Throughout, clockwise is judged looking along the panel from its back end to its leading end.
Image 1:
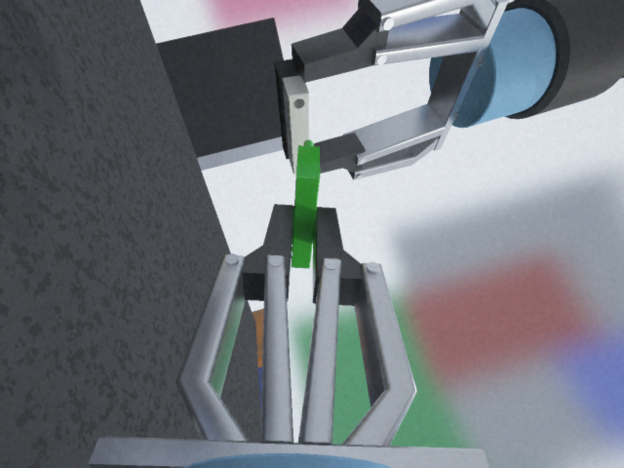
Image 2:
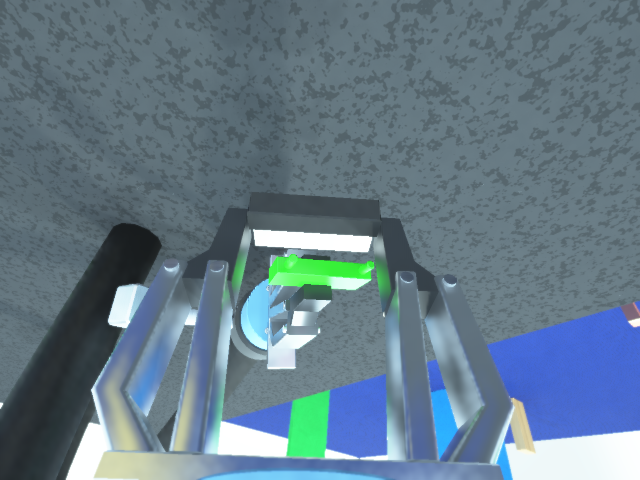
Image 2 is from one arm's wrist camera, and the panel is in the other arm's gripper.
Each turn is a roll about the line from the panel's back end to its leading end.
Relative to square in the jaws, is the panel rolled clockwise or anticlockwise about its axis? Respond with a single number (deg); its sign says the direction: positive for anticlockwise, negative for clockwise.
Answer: 0.0
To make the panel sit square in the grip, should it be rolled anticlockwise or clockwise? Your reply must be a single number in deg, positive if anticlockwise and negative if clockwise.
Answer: 0.0
